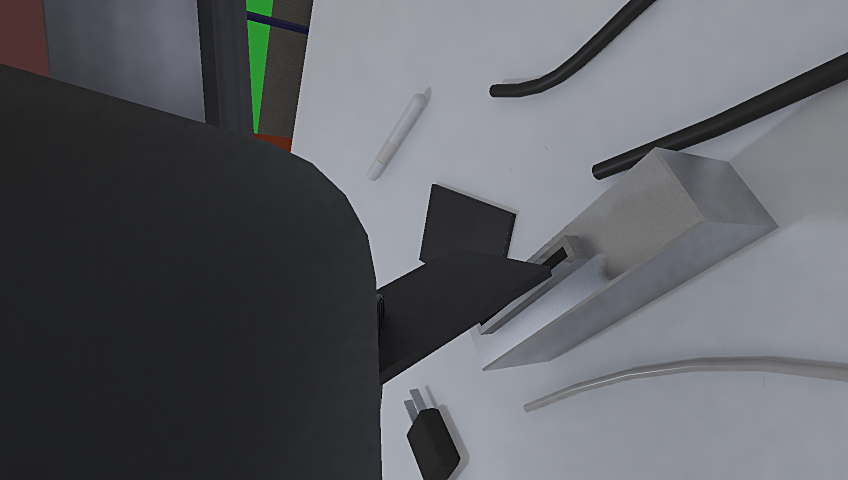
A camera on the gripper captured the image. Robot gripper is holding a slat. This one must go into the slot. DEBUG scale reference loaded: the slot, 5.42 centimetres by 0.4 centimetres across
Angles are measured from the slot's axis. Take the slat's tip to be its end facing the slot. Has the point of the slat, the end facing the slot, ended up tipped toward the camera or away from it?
Toward the camera

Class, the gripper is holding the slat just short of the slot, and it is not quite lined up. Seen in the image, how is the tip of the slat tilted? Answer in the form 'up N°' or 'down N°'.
up 25°

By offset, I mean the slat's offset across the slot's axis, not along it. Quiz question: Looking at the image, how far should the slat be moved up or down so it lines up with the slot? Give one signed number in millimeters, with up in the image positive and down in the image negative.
-11.6 mm

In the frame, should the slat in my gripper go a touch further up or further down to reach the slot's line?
down

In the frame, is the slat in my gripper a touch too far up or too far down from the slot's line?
up

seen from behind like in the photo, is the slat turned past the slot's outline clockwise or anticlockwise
clockwise

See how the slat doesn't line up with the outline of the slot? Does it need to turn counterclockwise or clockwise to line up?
counterclockwise

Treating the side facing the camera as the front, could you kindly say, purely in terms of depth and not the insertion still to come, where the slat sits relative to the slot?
Behind it

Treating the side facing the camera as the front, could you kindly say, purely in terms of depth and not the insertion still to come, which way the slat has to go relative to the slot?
Toward the front

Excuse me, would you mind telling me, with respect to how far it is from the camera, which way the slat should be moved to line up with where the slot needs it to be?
Nearer the camera
